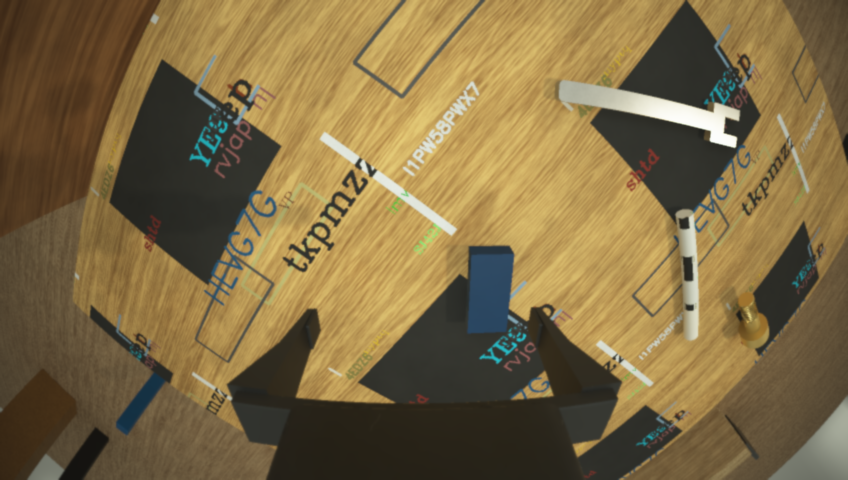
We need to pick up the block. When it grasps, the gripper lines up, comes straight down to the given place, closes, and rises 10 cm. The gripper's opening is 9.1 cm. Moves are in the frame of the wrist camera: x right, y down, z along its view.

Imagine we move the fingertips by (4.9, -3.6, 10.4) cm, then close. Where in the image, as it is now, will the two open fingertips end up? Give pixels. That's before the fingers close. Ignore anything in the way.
(428, 238) and (553, 237)

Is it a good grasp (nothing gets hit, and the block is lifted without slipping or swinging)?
No

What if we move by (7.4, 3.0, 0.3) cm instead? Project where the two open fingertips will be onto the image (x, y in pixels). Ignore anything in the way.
(487, 383) and (655, 364)

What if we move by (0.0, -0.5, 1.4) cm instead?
(327, 302) and (520, 301)

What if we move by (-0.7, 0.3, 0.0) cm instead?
(304, 325) and (512, 325)

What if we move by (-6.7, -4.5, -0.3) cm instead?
(188, 217) and (372, 212)

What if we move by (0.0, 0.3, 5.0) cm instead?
(343, 305) and (504, 304)

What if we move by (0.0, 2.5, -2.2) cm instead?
(308, 391) and (540, 390)

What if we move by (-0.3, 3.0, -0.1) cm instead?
(314, 384) and (518, 384)

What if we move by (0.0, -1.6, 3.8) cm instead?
(338, 274) and (509, 273)
